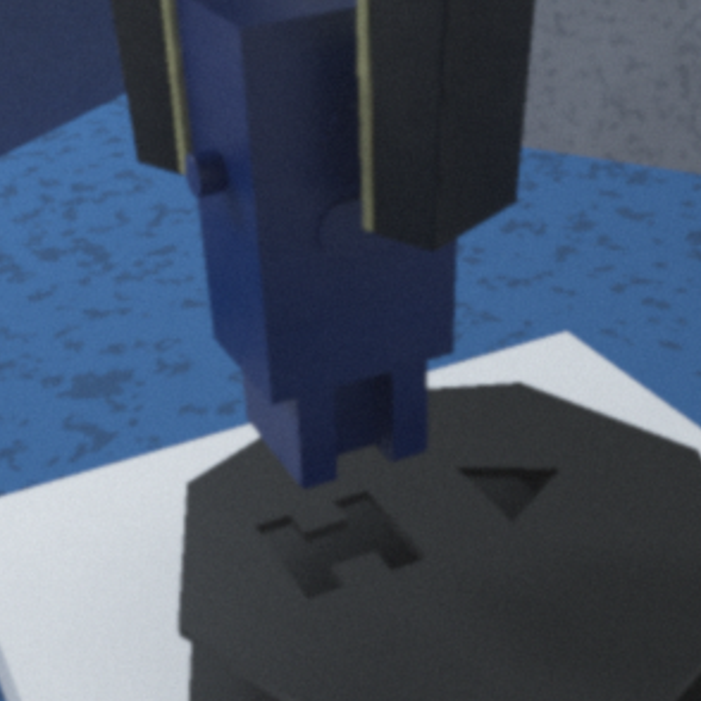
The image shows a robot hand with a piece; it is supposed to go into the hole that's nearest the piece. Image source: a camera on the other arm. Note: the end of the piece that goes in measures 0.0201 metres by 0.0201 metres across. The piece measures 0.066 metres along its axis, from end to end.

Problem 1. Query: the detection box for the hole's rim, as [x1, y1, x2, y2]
[260, 493, 420, 595]

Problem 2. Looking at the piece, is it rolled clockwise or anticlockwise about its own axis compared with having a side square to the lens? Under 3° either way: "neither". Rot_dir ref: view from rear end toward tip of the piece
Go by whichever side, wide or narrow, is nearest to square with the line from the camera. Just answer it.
anticlockwise

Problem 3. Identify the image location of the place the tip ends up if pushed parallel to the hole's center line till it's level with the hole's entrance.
(341, 569)

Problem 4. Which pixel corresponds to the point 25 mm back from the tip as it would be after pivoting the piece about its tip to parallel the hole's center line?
(328, 288)

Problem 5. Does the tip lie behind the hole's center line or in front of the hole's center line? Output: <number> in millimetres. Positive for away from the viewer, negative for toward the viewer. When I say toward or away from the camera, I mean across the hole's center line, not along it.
-7.1

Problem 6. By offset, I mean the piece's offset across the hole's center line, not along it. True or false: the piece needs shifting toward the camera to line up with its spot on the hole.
False

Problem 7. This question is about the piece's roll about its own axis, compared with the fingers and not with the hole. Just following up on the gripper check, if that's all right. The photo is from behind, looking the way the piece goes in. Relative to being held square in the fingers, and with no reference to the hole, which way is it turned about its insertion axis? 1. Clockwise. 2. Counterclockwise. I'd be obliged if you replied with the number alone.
1

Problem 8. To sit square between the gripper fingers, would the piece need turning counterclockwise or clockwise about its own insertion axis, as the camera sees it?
Counterclockwise

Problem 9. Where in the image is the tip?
(335, 438)

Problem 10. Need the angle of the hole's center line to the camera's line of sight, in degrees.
52

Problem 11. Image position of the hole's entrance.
(339, 541)

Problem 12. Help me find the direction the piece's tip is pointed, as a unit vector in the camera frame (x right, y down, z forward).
[0.06, 0.83, 0.55]
